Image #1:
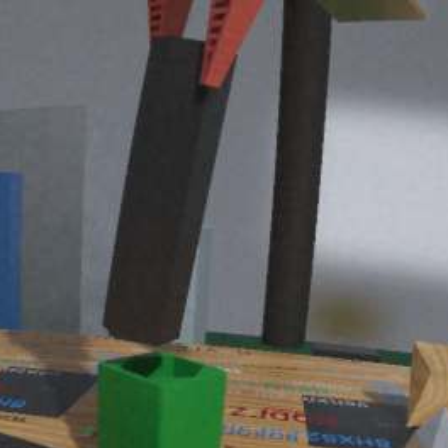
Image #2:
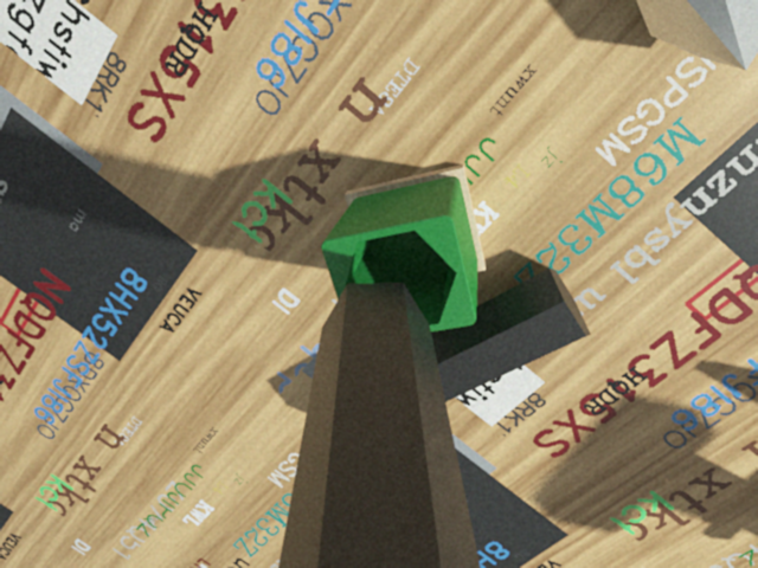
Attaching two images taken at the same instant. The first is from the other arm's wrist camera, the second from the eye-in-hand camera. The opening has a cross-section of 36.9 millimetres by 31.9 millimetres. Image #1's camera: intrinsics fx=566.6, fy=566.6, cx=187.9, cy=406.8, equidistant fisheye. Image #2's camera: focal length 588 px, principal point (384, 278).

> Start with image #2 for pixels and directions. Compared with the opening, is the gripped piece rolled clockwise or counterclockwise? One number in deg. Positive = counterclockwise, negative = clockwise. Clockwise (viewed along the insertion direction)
-15

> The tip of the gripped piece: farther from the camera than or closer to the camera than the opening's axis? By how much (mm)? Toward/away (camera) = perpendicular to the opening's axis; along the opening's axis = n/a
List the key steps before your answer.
Image #2: tip at (375, 326), opening at (398, 283)
Image #1: tip at (140, 331), opening at (161, 366)
Let g be the gap along the axis, d the offset away from image #2's camera, and s the offset to the right in image #2
s ≈ -2.3 mm
In image #2 it looks 14.1 mm out along the axis: 0.43 g + 0.9 d + 0.01 s = 14.1
In image #1 it looks 13.8 mm out along the axis: 0.96 g - 0.05 d - 0.26 s = 13.8
Solving: g = 14.2 mm, d = 8.9 mm
Answer: 8.9 mm farther

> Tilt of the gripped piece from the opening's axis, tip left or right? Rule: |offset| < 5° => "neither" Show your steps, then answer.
Tip at (375, 326)
50 mm back along its center line: (377, 427)
If it were straight, that would be at (337, 435)
The difference has a component of 35.4 px right
At about 4.61 px/mm, that's 35.4 / 4.61 = 7.7 mm
Its back end leans asin(7.7 / 50) = 9° that way, so its tip points left
Answer: Left

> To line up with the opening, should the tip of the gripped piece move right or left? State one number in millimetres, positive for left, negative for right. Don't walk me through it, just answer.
-2.3

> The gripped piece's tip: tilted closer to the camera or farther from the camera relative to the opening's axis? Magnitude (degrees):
6° farther

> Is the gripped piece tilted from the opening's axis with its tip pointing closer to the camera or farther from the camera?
Farther
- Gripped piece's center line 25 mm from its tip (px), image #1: (151, 272)
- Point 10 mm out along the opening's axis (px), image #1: (162, 342)
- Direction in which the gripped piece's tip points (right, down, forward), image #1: [-0.19, 0.88, 0.44]
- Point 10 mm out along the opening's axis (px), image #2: (394, 297)
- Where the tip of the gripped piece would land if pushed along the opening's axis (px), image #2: (383, 305)
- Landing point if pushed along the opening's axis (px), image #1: (139, 365)

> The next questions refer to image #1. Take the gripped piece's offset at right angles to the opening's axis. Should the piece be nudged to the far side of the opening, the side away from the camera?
No

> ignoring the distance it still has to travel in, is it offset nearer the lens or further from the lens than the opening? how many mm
further from the lens, 0.7 mm
